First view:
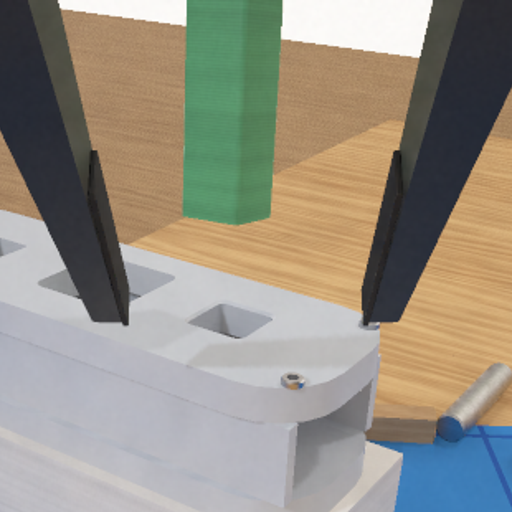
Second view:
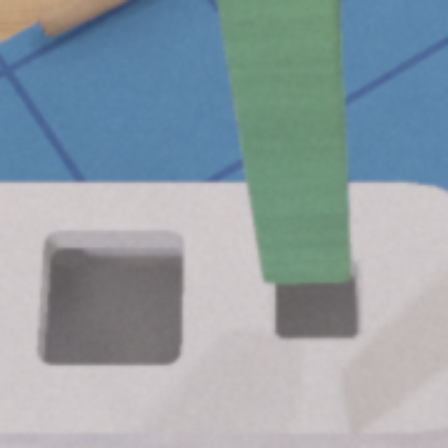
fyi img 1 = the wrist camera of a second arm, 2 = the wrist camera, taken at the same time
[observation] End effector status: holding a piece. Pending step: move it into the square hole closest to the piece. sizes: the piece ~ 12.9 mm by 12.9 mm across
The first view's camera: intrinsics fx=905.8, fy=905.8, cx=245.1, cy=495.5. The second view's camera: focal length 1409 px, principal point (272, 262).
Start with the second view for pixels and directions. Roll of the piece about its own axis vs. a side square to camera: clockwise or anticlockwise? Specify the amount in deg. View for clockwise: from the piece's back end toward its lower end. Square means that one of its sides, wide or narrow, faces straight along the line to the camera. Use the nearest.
clockwise, 5 deg
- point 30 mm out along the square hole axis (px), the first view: (235, 167)
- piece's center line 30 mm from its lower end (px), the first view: (233, 42)
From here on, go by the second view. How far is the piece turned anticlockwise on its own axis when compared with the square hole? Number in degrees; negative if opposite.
0
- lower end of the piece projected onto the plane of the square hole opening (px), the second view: (303, 291)
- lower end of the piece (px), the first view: (226, 216)
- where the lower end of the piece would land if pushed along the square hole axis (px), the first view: (224, 314)
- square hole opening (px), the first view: (230, 318)
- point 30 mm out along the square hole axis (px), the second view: (323, 222)
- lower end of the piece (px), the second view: (306, 243)
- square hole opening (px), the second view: (316, 296)
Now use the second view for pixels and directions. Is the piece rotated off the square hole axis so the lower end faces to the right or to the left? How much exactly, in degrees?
right, 5 deg
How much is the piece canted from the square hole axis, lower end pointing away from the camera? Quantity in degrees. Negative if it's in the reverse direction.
-7
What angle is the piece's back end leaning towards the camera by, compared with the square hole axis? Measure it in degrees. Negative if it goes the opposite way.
-7
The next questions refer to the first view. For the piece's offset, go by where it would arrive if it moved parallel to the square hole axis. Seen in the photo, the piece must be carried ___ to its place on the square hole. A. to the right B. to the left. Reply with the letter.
A
